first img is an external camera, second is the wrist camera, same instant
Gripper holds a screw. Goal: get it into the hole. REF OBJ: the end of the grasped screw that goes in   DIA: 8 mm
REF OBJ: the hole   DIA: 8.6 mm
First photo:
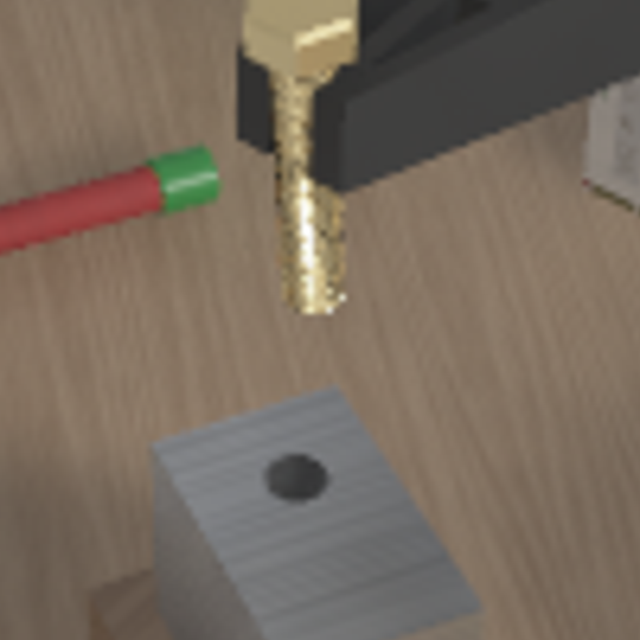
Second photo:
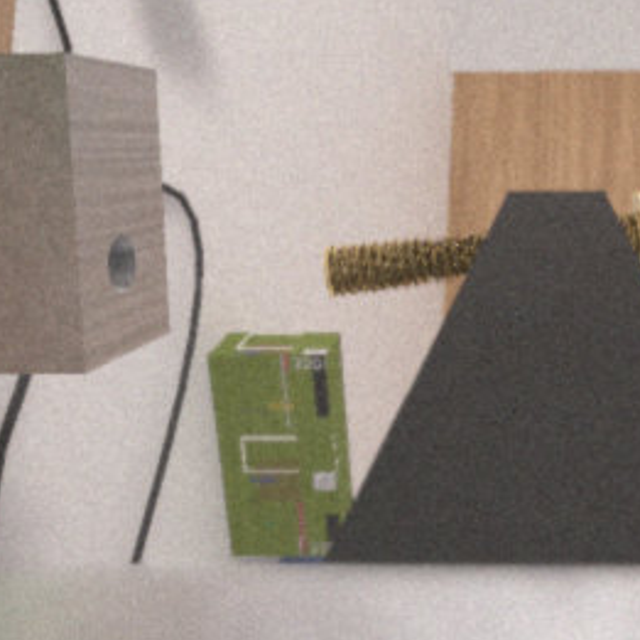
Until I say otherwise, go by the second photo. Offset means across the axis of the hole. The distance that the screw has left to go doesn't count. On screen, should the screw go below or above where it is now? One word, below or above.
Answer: above

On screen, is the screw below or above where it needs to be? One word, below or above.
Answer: below

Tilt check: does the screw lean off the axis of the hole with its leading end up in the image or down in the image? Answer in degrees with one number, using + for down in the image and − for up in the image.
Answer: 6.5

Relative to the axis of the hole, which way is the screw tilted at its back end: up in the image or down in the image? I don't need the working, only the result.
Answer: Up

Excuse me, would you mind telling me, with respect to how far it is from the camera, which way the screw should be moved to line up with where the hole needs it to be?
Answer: Farther from the camera

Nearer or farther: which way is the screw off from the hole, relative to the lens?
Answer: Nearer

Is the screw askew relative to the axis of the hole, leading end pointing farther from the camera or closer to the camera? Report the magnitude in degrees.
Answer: Closer, 4.1°
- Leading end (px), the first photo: (312,292)
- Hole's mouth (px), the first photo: (296,478)
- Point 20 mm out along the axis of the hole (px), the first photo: (297,370)
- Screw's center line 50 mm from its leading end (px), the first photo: (301,13)
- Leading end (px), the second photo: (328,272)
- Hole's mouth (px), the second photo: (122,264)
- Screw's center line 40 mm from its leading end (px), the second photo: (597,240)
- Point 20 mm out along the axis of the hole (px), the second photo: (254,263)
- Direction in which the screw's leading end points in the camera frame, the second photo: [-0.99, 0.12, -0.05]
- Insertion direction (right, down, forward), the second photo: [-1.00, 0.00, 0.02]
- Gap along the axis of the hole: 32 mm
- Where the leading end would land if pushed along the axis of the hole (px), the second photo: (115,273)
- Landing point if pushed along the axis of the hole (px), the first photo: (309,467)

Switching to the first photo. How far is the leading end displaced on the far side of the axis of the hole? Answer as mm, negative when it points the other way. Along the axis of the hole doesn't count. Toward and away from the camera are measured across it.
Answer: 2
